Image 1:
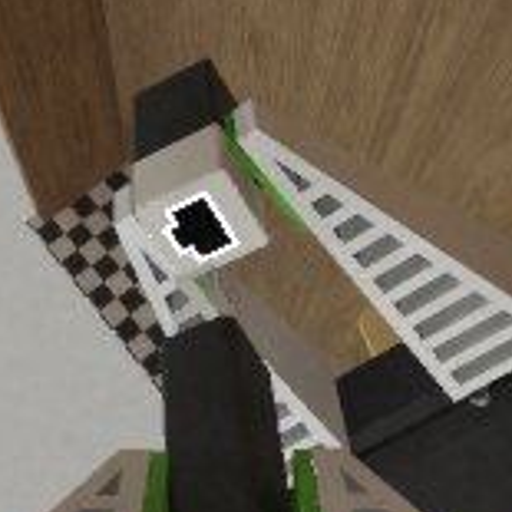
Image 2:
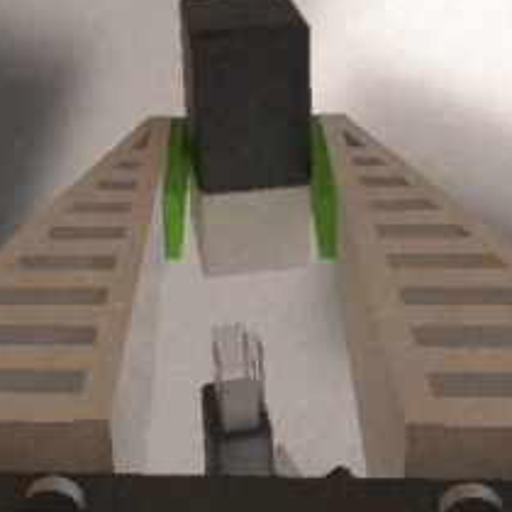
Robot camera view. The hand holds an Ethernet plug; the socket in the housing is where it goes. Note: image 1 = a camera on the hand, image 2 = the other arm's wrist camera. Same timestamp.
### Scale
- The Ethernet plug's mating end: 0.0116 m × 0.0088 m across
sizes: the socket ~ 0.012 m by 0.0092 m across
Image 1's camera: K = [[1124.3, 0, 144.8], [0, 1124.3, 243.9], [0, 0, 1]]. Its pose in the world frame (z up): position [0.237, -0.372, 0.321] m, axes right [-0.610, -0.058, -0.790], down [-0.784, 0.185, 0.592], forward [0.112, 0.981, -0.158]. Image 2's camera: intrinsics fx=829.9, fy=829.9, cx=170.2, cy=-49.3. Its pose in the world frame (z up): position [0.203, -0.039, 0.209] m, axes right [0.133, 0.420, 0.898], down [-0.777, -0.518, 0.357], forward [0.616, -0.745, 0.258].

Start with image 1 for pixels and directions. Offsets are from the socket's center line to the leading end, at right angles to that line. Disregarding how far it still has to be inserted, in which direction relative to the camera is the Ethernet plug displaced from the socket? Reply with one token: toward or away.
toward

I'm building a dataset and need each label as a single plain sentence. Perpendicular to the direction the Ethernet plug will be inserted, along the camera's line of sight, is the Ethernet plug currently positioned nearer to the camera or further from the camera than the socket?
It is positioned nearer to the camera.
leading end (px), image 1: x=208, y=294
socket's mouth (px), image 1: x=202, y=227
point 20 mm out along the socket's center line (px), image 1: x=208, y=295
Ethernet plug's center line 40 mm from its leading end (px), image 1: x=229, y=487
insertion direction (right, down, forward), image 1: [-0.01, -0.59, 0.81]
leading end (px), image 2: x=232, y=344
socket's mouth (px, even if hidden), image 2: x=248, y=239
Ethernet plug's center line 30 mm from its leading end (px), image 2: x=238, y=466
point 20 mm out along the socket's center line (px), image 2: x=251, y=331
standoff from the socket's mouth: 28.2 mm
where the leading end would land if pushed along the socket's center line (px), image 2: x=227, y=220
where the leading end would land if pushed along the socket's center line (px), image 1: x=199, y=196
